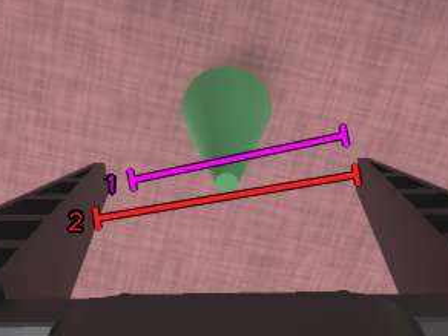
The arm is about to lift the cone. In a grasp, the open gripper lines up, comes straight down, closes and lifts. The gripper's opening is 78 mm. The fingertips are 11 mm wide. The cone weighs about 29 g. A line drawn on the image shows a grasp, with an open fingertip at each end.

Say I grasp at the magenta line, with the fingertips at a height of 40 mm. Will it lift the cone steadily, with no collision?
Yes.
